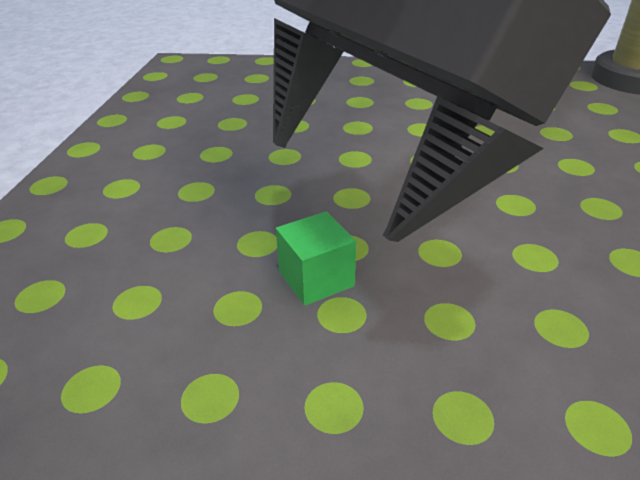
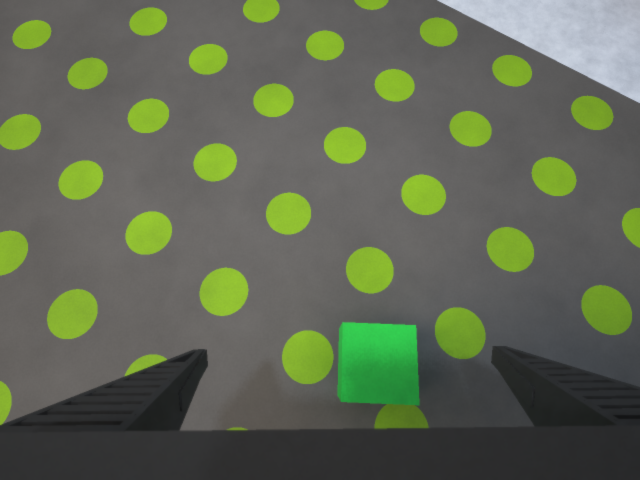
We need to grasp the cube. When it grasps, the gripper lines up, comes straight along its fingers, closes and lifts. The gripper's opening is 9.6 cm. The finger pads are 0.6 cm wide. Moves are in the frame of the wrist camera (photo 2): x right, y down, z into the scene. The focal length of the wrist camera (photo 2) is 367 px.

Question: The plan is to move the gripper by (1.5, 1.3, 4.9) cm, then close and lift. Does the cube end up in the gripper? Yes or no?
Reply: Yes

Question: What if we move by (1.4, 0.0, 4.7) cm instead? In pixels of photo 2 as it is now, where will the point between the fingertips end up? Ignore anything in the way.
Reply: (372, 324)

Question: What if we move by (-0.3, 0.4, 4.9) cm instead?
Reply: (335, 332)

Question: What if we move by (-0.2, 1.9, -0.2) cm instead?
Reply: (345, 413)

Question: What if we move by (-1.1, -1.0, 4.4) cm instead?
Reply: (317, 304)

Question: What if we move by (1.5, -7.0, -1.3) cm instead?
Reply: (404, 138)

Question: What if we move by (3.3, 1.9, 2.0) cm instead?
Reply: (430, 389)

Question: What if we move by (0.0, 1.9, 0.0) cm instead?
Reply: (349, 412)
